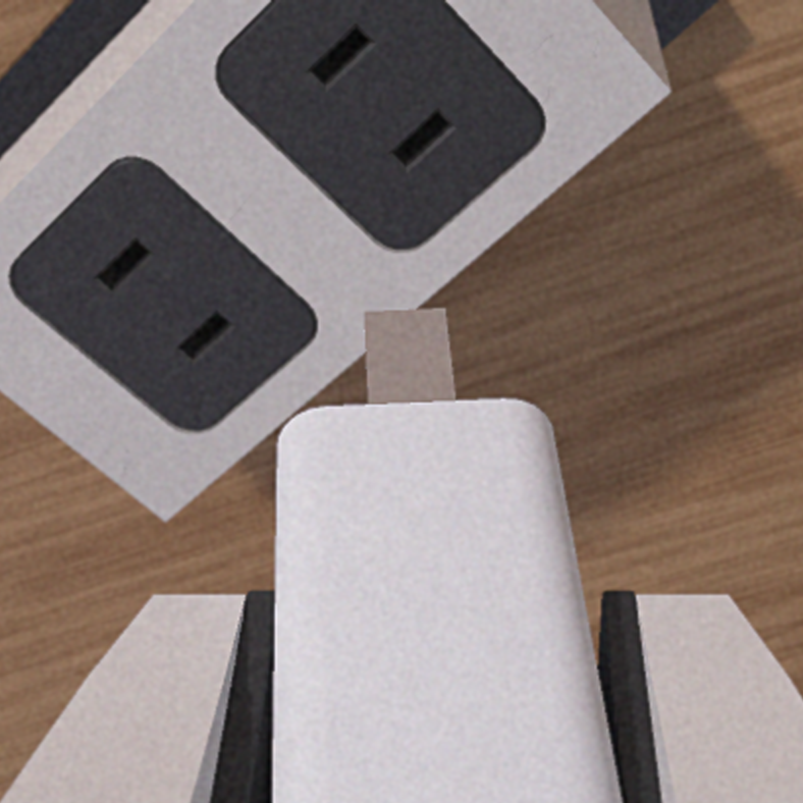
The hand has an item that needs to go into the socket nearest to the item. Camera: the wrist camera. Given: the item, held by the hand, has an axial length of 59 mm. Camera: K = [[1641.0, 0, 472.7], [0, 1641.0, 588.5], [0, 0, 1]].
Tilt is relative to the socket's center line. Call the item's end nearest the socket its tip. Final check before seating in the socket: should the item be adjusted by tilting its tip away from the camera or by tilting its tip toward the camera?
It should be adjusted by tilting its tip 6° away from the camera.

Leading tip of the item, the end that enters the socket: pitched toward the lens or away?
Toward the lens

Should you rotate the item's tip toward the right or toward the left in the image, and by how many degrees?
Toward the right, 5°

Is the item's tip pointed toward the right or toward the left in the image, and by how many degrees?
Toward the left, 5°

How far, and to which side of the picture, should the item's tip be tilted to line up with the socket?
5° to the right

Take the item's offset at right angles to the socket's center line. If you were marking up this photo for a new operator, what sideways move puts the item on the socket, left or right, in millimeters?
Left, 4.9 mm

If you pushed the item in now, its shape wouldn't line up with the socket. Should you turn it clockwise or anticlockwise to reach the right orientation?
Turn it anticlockwise.

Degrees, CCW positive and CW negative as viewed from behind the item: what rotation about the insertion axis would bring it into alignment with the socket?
43°

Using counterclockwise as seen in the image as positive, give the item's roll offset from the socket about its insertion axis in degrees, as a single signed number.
-43
